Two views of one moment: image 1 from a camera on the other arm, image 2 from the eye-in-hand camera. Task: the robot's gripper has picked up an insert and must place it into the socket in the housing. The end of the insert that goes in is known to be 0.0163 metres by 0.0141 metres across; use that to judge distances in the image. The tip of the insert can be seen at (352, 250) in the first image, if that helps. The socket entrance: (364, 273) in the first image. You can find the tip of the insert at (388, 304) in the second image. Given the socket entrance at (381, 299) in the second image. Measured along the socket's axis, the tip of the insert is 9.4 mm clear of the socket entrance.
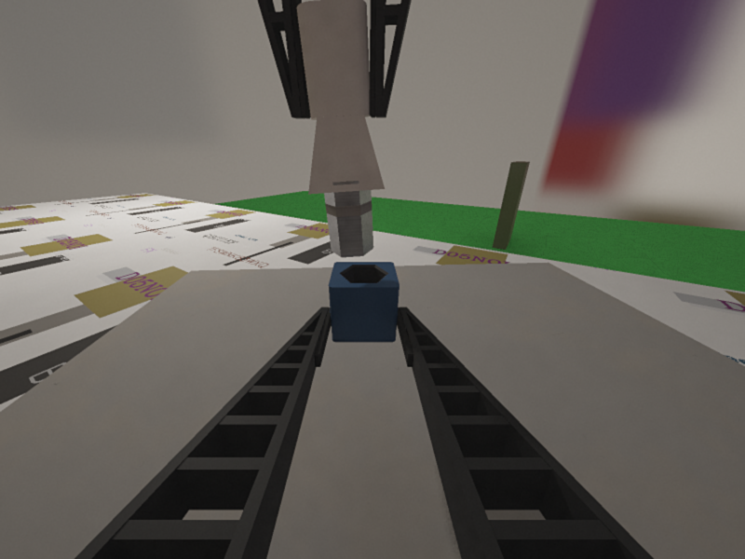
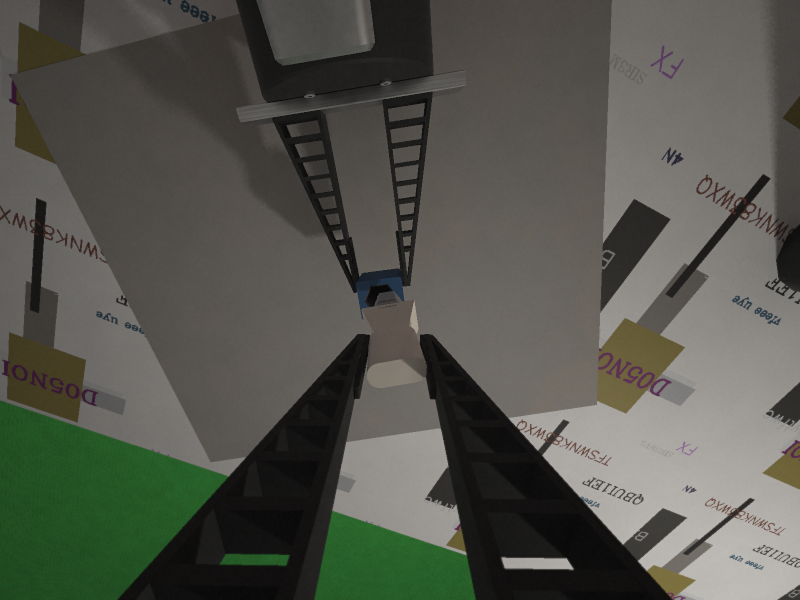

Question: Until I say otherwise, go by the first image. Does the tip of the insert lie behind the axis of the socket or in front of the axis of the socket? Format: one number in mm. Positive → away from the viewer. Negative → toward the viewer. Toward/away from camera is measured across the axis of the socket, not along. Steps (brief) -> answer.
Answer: The first image: tip at (352, 250), socket at (364, 273)
The second image: tip at (388, 304), socket at (381, 299)
Let g be the gap along the axis, d the offset away from the first image's camera, and s the offset to the right in the first image
s ≈ -4.4 mm
In the first image it looks 8.7 mm out along the axis: 0.9 g + 0.43 d + 0.01 s = 8.7
In the second image it looks 2.1 mm out along the axis: 0.3 g + 0.91 d + 0.3 s = 2.1
Solving: g = 9.4 mm, d = 0.7 mm
=> +0.7

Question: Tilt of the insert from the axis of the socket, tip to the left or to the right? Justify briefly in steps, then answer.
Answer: Tip at (352, 250)
50 mm back along its center line: (339, 92)
If it were straight, that would be at (349, 91)
The difference has a component of 10.2 px to the left
At about 3.37 px/mm, that's 10.2 / 3.37 = 3.0 mm
Its back end leans asin(3.0 / 50) = 3° that way, so its tip points to the right
=> right

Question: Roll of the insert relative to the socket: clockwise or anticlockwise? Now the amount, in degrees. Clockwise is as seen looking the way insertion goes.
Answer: anticlockwise, 2°
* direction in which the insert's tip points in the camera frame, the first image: [0.06, 0.89, 0.44]
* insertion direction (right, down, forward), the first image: [0.00, 0.90, 0.45]
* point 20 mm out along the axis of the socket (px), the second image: (379, 310)
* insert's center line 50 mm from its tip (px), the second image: (393, 345)
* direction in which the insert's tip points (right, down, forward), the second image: [-0.05, -0.28, 0.96]
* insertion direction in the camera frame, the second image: [0.01, -0.29, 0.96]
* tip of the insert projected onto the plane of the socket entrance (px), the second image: (388, 298)
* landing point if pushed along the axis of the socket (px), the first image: (353, 272)
